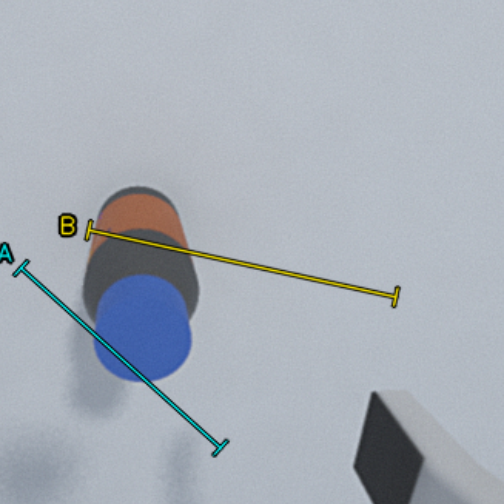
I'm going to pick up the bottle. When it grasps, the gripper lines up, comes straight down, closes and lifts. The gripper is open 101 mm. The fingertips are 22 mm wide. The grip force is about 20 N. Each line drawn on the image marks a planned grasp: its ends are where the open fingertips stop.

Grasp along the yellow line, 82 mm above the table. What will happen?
A finger catches its edge, and pushes it aside.
